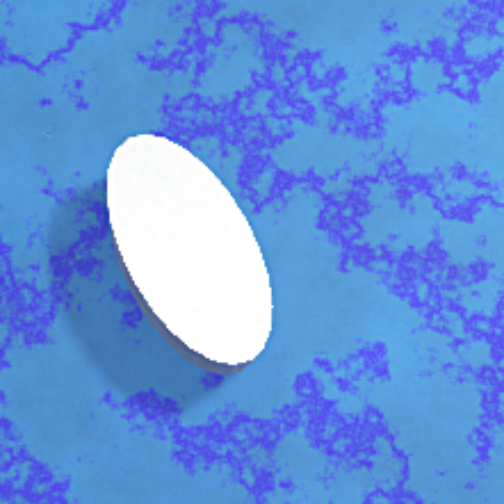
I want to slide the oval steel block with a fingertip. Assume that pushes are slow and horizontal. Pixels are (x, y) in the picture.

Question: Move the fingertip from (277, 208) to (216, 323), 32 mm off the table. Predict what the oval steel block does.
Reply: It slides, and turns clockwise by about 35° (seen from above).
